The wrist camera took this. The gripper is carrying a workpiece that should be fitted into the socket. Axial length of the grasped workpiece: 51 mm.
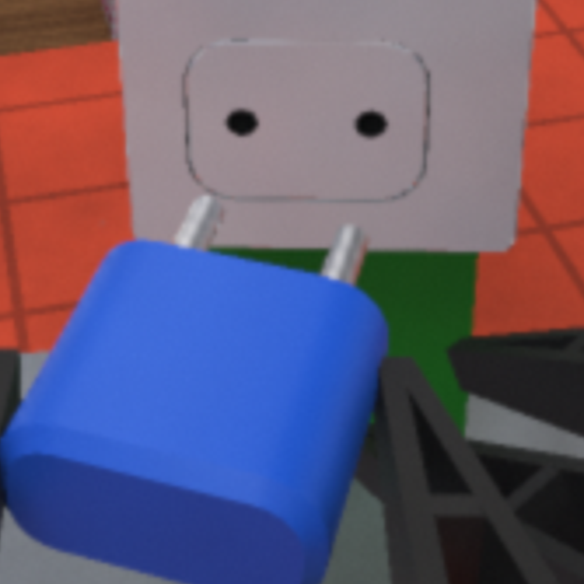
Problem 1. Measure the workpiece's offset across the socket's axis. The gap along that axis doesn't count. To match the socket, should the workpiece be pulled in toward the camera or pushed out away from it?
Pushed out

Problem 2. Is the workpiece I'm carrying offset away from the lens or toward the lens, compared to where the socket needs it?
It's offset toward the lens.

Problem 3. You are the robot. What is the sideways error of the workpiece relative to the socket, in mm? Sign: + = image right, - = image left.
-3.1 mm

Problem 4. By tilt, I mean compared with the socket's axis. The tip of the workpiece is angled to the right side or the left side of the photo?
It is angled to the right side.

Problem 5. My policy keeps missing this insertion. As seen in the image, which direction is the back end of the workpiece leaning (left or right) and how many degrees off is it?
Left, 13 degrees

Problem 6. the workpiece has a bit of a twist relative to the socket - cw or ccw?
cw
